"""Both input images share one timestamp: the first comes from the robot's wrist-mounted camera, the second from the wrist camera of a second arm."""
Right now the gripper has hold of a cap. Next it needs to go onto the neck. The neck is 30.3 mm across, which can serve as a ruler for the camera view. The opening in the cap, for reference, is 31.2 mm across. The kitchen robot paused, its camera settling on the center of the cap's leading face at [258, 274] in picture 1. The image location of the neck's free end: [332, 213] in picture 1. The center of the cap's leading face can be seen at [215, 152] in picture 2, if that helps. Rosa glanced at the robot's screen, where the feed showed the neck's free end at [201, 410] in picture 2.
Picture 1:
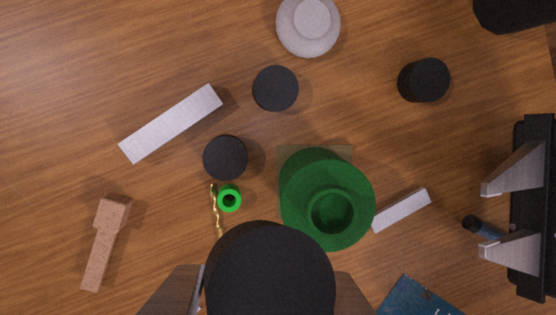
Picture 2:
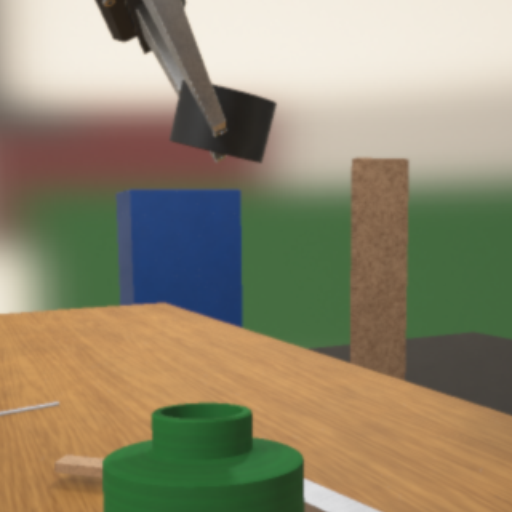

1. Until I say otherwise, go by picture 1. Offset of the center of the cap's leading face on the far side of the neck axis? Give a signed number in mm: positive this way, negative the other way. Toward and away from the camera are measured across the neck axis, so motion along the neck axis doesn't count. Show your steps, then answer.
Picture 1: leading end at [258, 274], neck at [332, 213]
Picture 2: leading end at [215, 152], neck at [201, 410]
Let g be the gap along the axis, d the offset away from picture 1's camera, and s the offset to the right in picture 1
s ≈ -35.7 mm
In picture 1 it looks 5.0 mm out along the axis: 0.35 g + 0.9 d + 0.25 s = 5.0
In picture 2 it looks 91.4 mm out along the axis: 0.98 g - 0.05 d - 0.17 s = 91.4
Solving: g = 86.2 mm, d = -18.0 mm
Answer: -18.0
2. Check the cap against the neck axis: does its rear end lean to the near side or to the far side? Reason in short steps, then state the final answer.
If it were straight, the cap would be seen about 28° from end-on
It's seen about 17° from end-on
Its rear end leans 28 - 17 = 11° to the near side, so its leading end points to the far side
Answer: near side
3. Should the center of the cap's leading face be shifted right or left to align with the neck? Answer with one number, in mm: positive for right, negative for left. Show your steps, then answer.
Leading end at [258, 274], neck at [332, 213]
Gap along the axis ≈ 85.8 mm
Pushed straight on, it lands at [264, 201]
Its miss has a component of 61.8 px left
Scale that way ≈ 1.73 px/mm
Offset = 61.8 / 1.73 = 35.7 mm
Answer: +35.7
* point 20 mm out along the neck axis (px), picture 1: [339, 225]
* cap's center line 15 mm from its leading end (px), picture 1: [269, 287]
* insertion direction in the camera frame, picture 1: [-0.02, -0.14, 0.99]
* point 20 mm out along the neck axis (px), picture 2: [200, 344]
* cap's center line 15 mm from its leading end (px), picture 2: [225, 109]
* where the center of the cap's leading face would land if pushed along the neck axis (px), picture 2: [221, 390]
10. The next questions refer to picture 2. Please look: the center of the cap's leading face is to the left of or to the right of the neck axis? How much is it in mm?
right, 6.5 mm
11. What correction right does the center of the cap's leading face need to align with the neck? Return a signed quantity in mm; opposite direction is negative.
-6.5
